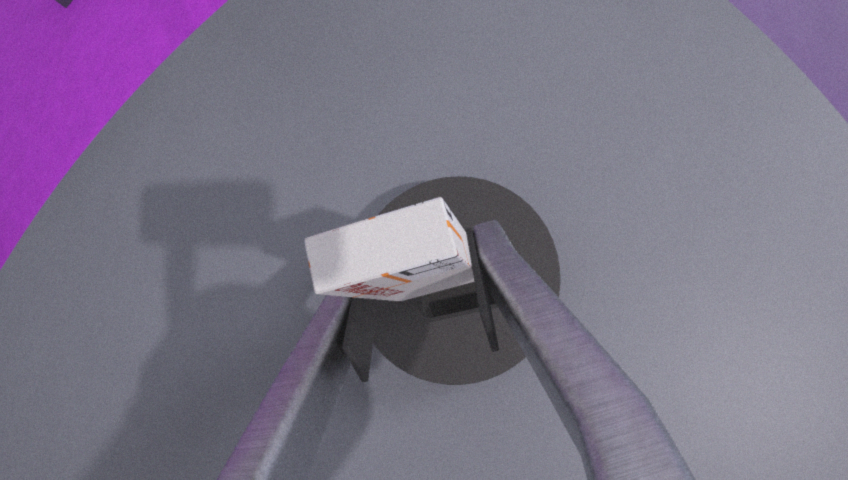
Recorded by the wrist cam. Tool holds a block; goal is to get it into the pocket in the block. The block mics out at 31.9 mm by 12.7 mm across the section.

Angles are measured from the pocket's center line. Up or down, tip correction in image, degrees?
Down 2°

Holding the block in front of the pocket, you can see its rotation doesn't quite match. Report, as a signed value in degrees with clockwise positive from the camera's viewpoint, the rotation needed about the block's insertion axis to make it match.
+3 degrees

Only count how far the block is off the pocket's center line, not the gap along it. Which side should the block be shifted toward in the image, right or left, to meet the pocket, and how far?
Right, 8 mm

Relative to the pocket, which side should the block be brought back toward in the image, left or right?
Right

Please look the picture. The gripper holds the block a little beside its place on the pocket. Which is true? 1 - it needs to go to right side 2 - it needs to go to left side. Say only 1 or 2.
1

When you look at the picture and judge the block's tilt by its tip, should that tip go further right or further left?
The tip should go further right.

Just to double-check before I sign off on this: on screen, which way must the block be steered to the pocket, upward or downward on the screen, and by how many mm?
Downward, 3 mm

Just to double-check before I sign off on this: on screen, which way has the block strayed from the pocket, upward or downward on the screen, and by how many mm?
Upward, 3 mm

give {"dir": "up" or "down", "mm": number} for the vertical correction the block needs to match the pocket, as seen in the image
{"dir": "down", "mm": 3}
